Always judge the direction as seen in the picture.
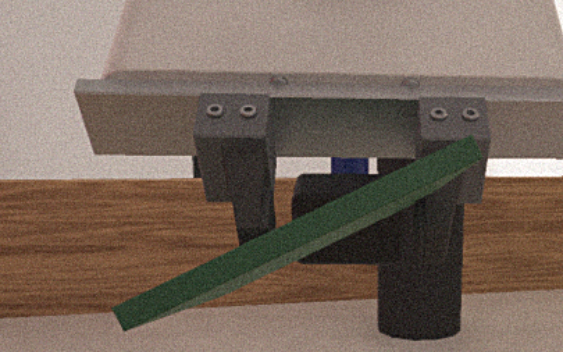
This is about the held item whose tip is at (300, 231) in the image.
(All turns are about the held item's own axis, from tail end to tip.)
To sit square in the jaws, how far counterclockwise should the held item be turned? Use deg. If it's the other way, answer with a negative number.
-25.9
